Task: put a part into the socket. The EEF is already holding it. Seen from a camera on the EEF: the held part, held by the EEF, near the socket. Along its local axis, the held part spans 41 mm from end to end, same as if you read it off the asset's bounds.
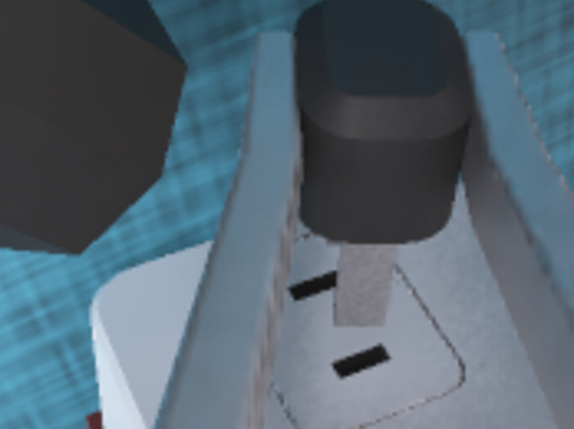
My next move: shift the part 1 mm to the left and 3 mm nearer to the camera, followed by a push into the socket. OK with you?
Not yet. Roll the part 23° anticlockwise, as seen from its back end. Then make that move, and push it straight in.

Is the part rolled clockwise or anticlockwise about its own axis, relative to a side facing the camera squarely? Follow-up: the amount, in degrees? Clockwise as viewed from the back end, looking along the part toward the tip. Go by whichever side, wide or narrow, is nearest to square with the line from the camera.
anticlockwise, 11°

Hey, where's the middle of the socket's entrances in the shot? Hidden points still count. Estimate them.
(337, 322)

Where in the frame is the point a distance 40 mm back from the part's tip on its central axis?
(382, 52)

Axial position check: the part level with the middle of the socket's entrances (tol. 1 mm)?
no

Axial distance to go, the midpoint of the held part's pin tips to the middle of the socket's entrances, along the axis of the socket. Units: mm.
5 mm

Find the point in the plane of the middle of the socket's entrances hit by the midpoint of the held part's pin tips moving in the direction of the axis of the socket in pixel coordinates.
(350, 305)

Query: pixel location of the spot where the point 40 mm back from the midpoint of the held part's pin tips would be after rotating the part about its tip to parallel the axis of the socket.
(381, 52)
